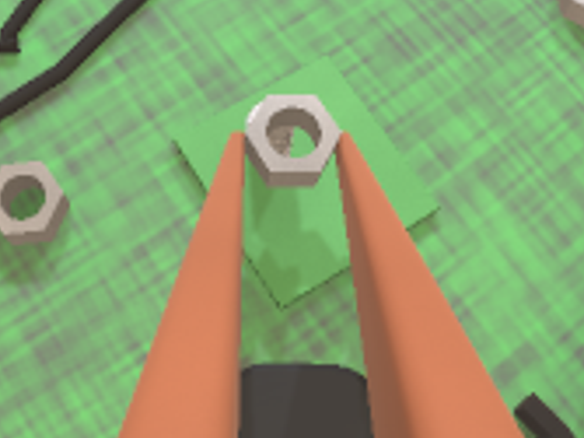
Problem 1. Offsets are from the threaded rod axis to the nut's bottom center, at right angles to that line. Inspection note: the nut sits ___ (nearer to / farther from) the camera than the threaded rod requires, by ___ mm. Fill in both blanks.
Nearer to, 8 mm
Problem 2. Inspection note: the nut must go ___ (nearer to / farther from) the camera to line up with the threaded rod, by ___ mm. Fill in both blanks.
Farther from, 8 mm
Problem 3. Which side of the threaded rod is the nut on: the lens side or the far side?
the lens side
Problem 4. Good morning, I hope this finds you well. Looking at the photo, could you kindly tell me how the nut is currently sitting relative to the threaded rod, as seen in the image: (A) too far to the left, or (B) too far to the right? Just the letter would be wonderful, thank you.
B
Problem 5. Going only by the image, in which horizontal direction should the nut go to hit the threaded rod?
Leftward
